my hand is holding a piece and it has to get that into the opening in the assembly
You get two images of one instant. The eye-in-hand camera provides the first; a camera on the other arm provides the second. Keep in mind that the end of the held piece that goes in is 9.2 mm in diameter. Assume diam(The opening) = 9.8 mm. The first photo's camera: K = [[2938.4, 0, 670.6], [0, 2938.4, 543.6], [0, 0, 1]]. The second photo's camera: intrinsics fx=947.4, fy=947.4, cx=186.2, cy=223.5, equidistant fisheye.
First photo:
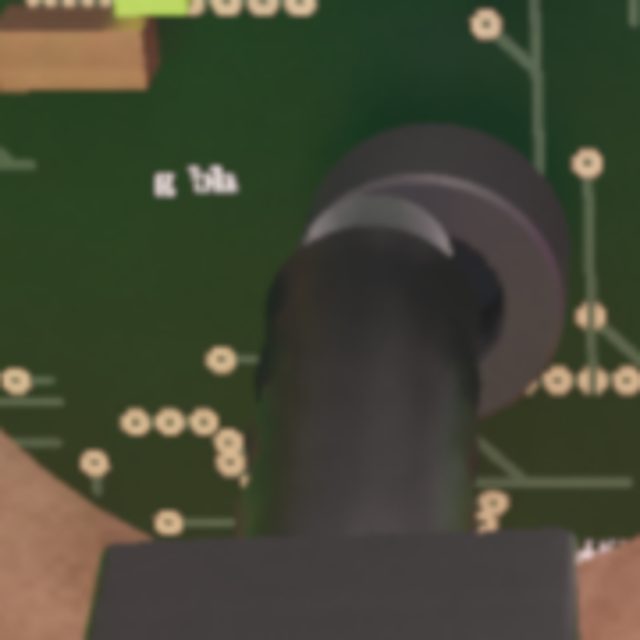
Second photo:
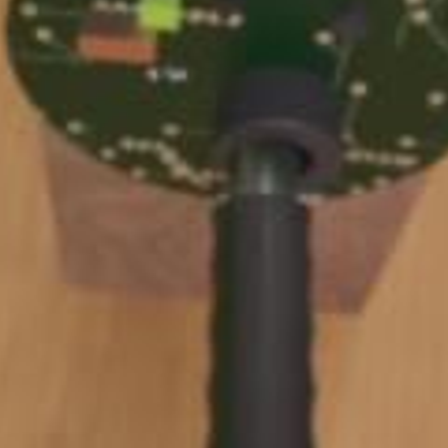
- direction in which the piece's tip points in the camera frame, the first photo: [-0.05, -0.55, 0.83]
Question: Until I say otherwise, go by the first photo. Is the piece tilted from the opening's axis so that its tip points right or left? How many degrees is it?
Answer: 5° left
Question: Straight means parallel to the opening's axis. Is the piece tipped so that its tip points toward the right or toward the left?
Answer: Its tip points toward the left.
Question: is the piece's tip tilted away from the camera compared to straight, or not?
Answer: no
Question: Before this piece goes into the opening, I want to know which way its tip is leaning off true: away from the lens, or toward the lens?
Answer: Toward the lens
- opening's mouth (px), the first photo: x=425, y=306
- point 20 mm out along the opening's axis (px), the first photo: x=395, y=449
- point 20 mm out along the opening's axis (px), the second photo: x=270, y=296
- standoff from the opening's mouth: 2.8 mm
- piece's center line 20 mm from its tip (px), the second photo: x=261, y=305
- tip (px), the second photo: x=261, y=158
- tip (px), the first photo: x=378, y=258
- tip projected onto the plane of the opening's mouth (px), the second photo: x=262, y=140
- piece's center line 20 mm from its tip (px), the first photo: x=365, y=424
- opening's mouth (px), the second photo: x=277, y=162
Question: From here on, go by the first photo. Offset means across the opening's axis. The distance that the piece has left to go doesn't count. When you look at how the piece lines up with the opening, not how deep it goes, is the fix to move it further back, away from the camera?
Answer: Yes
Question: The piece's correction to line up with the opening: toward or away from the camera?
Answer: Away
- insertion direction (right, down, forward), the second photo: [0.09, -0.86, 0.50]
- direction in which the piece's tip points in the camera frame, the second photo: [0.03, -0.90, 0.43]
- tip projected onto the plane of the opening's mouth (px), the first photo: x=382, y=240
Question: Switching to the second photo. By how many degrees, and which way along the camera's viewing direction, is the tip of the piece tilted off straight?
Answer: 5° toward the camera
